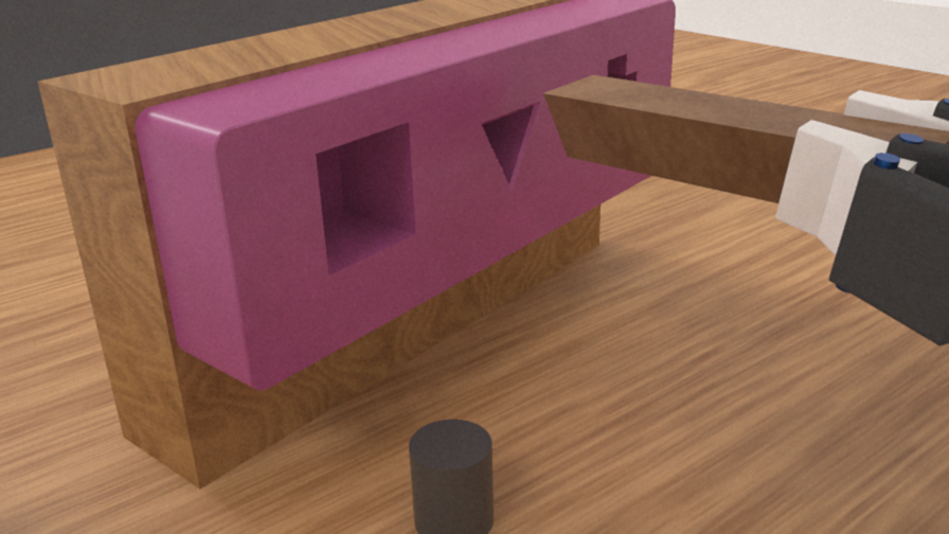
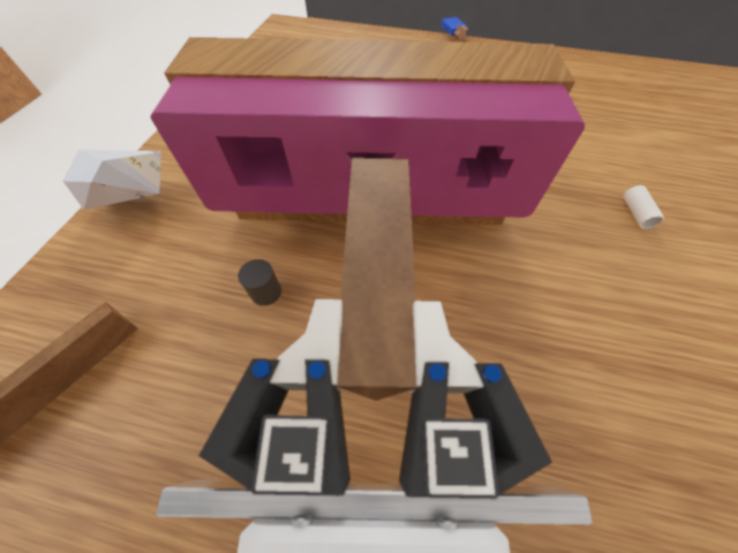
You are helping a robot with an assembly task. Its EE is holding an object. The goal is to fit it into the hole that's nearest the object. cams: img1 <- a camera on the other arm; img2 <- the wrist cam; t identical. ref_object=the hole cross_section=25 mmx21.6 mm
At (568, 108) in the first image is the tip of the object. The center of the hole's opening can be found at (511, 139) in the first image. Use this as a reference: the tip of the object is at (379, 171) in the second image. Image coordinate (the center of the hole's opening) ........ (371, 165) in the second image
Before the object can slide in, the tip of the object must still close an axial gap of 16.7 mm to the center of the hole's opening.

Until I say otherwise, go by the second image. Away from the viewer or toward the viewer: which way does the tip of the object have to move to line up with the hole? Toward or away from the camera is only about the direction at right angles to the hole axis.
Away
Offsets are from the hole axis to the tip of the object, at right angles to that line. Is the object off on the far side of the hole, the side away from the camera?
No
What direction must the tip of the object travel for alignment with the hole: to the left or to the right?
Left
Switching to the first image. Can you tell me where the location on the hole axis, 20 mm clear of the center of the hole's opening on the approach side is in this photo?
(568, 151)
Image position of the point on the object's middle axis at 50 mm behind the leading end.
(736, 139)
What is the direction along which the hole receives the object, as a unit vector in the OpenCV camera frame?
[-0.77, -0.26, 0.58]
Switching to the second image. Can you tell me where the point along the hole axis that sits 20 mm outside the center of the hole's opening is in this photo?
(370, 193)
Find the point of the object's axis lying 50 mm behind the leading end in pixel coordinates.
(378, 262)
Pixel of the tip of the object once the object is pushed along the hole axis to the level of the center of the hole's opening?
(380, 148)
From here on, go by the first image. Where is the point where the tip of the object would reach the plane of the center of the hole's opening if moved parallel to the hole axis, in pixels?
(520, 100)
